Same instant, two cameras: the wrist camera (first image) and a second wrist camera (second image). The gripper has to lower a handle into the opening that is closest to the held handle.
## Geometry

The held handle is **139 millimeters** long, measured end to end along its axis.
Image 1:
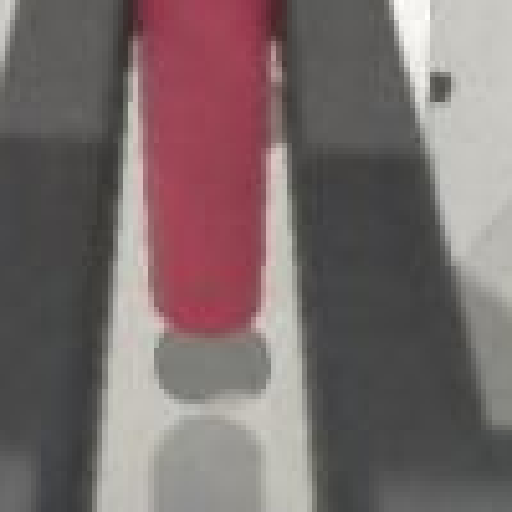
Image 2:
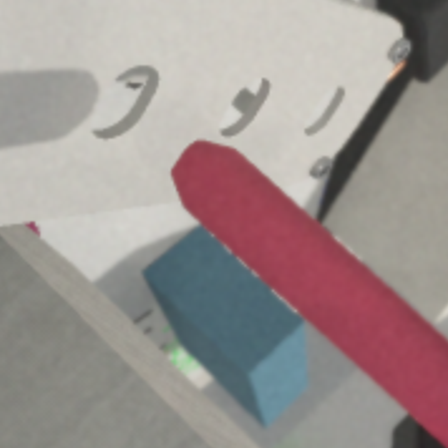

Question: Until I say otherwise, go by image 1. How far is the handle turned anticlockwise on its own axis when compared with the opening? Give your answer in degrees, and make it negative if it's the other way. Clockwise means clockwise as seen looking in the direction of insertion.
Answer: 3
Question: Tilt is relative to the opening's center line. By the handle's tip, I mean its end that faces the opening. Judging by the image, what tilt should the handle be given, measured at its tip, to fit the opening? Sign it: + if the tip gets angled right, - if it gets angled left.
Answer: 6°
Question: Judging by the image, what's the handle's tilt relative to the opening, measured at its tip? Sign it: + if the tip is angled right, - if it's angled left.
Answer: -6°
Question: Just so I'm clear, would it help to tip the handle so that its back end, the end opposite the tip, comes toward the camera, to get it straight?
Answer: Yes
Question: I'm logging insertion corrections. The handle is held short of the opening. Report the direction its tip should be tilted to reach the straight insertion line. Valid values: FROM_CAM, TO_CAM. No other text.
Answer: FROM_CAM
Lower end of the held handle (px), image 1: (206, 314)
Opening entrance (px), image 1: (212, 360)
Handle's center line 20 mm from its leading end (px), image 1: (205, 200)
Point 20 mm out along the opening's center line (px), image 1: (193, 284)
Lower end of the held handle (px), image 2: (187, 157)
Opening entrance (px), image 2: (125, 102)
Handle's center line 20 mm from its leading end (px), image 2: (305, 265)
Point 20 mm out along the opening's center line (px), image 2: (236, 202)
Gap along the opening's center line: 10.9 mm
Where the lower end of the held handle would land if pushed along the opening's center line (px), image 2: (128, 104)
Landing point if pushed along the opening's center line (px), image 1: (216, 354)
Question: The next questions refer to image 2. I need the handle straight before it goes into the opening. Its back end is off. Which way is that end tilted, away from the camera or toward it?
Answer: Away from the camera.
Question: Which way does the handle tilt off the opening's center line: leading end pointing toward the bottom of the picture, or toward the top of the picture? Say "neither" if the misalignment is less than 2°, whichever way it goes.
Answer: neither
